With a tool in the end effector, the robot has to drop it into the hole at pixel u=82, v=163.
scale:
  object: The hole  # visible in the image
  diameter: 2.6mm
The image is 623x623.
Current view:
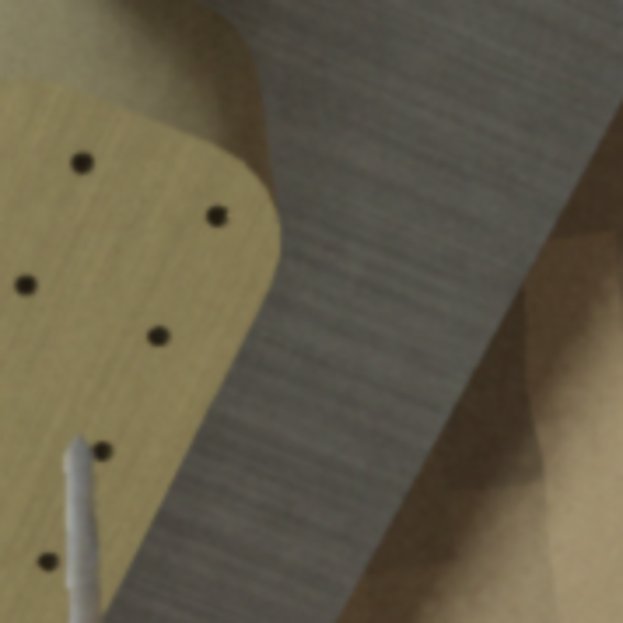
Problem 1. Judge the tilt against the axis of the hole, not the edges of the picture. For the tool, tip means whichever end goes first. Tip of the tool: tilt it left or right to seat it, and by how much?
Right by 2°

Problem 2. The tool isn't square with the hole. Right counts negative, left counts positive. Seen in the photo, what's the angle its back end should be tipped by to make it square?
2°

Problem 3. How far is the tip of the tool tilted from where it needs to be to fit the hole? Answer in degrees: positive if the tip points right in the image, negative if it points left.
-2°

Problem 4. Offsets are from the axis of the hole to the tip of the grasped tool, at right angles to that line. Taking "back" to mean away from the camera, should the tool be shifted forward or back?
back

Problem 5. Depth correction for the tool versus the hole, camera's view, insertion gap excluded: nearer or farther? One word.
farther
